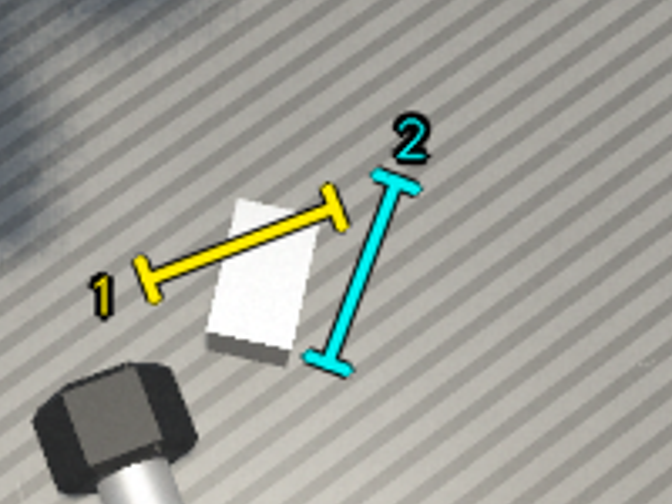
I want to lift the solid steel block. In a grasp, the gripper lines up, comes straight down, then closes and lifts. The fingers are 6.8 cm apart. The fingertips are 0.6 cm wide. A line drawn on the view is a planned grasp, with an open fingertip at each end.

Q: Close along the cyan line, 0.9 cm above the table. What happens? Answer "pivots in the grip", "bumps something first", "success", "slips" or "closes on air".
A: closes on air
